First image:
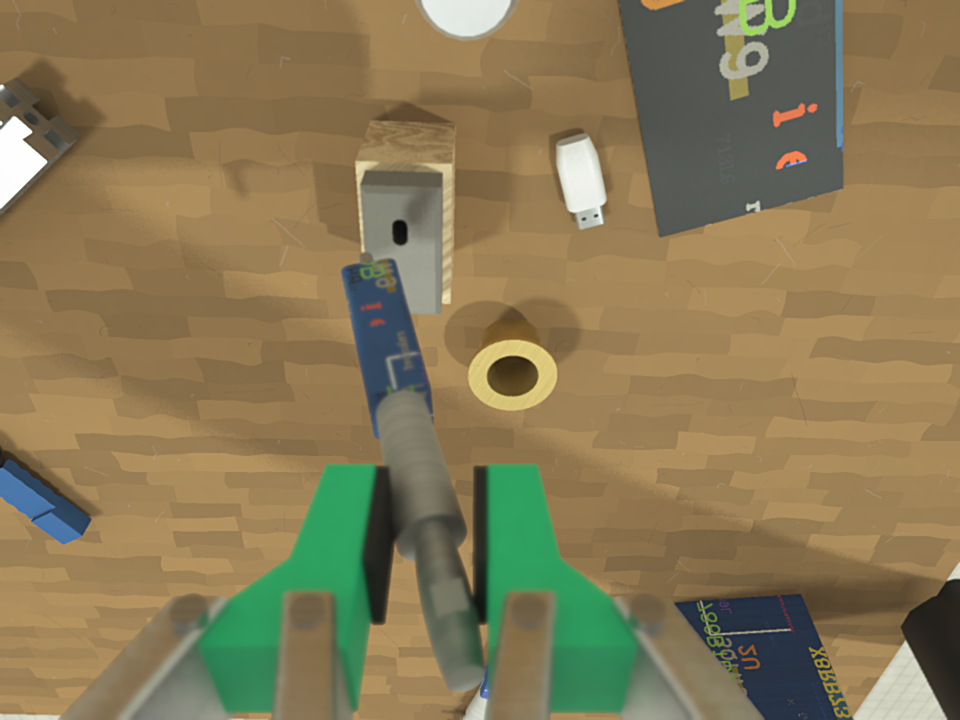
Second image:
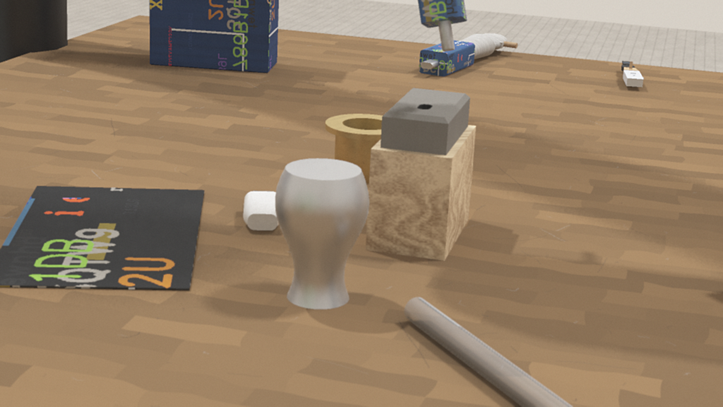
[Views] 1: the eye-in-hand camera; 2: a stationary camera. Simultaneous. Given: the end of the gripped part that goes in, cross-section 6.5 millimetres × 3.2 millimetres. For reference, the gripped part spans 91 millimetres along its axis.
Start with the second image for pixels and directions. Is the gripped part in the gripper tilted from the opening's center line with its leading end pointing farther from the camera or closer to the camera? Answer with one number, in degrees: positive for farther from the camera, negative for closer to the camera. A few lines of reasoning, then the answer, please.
If it were straight, the gripped part would be seen about 79° from end-on
It's seen about 96° from end-on
Its tail end leans 96 - 79 = 17° farther from the camera, so its leading end points closer to the camera
=> -17
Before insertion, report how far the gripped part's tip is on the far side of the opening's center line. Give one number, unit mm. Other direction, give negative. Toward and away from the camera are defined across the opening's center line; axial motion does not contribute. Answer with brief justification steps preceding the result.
The second image: leading end at (448, 50), opening at (424, 106)
The first image: leading end at (366, 262), opening at (400, 232)
Let g be the gap along the axis, d the offset away from the second image's camera, and s the offset to the right in the second image
s ≈ 5.6 mm
In the second image it looks 16.5 mm out along the axis: 0.97 g + 0.23 d = 16.5
In the first image it looks 8.1 mm out along the axis: 0.45 g + 0.82 d + 0.34 s = 8.1
Solving: g = 17.5 mm, d = -2.0 mm
=> -2.0
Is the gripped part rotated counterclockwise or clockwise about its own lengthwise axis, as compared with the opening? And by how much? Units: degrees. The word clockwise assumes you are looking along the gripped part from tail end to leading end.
counterclockwise, 4°
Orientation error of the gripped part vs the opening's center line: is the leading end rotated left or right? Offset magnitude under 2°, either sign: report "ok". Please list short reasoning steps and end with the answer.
Leading end at (448, 50)
10 mm back along its center line: (443, 15)
If it were straight, that would be at (451, 14)
The difference has a component of 7.7 px left
At about 3.54 px/mm, that's 7.7 / 3.54 = 2.2 mm
Its tail end leans asin(2.2 / 10) = 13° that way, so its leading end points right
=> right
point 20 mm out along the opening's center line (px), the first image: (391, 273)
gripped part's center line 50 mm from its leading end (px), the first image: (410, 447)
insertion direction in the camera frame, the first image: [0.00, -0.59, 0.81]
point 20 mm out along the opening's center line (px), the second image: (429, 38)
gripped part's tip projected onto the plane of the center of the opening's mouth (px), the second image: (444, 109)
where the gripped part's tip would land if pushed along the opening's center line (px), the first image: (375, 227)
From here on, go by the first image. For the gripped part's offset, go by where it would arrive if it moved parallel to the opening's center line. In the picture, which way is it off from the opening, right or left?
left
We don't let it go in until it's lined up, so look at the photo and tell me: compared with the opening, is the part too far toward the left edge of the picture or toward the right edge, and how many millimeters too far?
Toward the left edge, 6.0 mm
